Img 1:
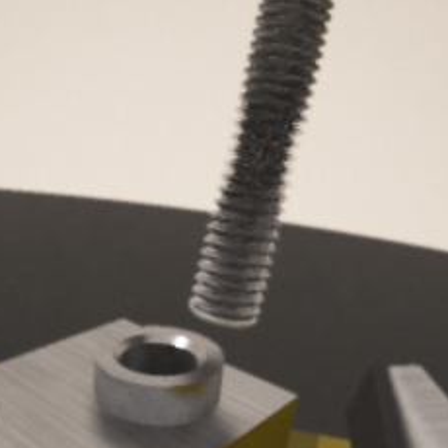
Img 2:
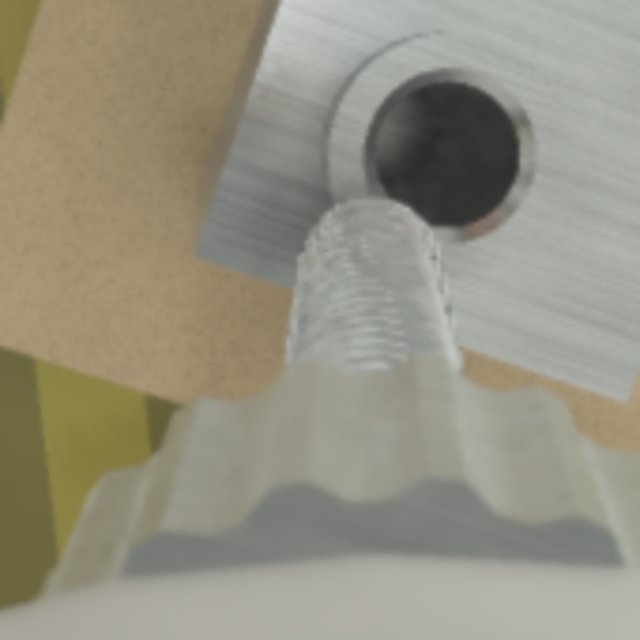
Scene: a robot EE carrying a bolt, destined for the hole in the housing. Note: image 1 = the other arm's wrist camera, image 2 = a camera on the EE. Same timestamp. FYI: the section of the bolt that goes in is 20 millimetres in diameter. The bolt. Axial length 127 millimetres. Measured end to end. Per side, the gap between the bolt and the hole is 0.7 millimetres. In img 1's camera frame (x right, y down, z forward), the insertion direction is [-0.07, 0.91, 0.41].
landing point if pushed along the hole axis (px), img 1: [219, 343]
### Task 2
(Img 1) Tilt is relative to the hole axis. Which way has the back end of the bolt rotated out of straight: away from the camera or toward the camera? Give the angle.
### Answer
Away from the camera, 5°
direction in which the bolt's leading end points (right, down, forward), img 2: [0.00, -0.27, 0.96]
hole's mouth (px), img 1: [159, 353]
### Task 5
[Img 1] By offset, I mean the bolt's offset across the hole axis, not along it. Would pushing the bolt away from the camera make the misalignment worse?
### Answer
Yes
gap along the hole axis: 0.9 cm
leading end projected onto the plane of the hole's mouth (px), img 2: [364, 254]
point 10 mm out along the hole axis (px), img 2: [462, 162]
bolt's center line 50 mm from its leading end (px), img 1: [265, 138]
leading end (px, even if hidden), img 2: [371, 263]
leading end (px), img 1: [222, 315]
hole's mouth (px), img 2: [450, 156]
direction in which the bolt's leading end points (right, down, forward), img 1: [-0.21, 0.92, 0.34]
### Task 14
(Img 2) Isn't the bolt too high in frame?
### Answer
No
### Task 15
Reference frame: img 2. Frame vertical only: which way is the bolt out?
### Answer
Toward the bottom
